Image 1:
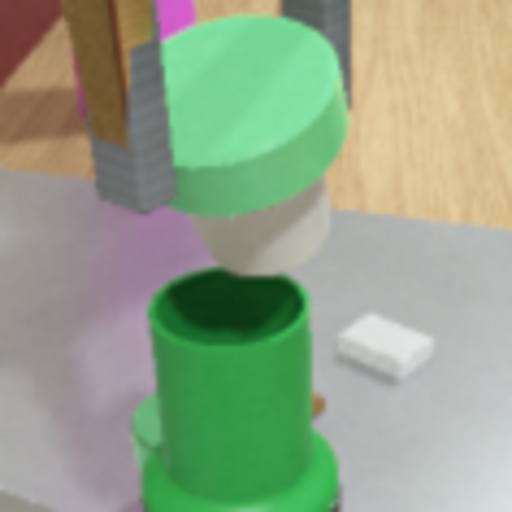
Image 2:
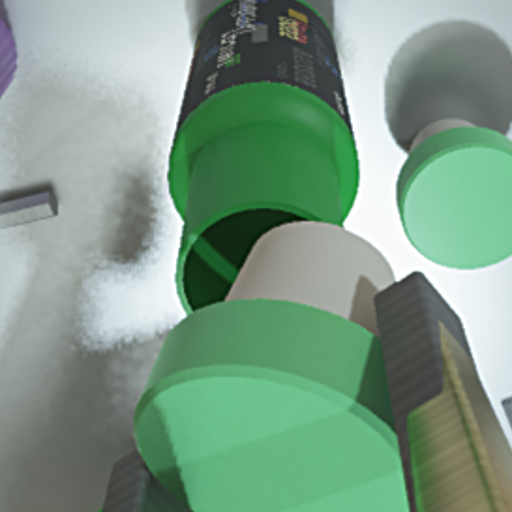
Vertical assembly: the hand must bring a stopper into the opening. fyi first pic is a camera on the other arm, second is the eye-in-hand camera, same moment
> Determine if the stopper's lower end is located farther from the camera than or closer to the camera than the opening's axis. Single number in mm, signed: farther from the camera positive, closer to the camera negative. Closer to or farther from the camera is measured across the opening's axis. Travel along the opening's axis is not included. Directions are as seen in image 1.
8.9
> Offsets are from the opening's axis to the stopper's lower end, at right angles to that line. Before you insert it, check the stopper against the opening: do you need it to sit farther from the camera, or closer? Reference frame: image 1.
Closer
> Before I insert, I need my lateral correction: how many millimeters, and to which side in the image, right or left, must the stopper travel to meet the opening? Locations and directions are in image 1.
8.2 mm, left
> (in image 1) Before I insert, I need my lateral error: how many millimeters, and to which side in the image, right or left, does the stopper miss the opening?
8.2 mm, right
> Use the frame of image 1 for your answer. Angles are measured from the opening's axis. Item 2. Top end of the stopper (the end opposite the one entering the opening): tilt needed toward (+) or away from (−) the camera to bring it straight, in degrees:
-17°
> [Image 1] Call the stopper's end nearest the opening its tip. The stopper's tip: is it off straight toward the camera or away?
Away, by 17°.
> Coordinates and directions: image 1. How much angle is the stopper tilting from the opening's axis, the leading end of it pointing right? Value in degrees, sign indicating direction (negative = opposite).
11
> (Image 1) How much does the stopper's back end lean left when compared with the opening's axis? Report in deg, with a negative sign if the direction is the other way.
11
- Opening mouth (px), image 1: (229, 305)
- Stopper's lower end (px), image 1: (268, 229)
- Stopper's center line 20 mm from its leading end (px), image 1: (244, 150)
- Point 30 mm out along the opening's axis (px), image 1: (220, 158)
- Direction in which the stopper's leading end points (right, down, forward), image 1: [0.18, 0.63, 0.75]
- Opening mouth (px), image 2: (263, 279)
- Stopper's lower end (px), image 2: (322, 277)
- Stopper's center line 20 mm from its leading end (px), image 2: (295, 376)
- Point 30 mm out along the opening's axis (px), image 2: (262, 390)
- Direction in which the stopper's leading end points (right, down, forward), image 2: [0.23, -0.59, 0.78]
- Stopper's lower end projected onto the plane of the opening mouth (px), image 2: (318, 243)
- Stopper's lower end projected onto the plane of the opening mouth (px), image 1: (270, 279)
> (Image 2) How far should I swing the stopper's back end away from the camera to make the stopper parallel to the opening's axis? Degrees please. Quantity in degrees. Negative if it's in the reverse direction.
-14
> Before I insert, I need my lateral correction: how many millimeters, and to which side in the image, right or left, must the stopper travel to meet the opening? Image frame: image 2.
9.9 mm, left
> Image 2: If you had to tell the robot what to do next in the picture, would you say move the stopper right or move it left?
I'd say move it left.
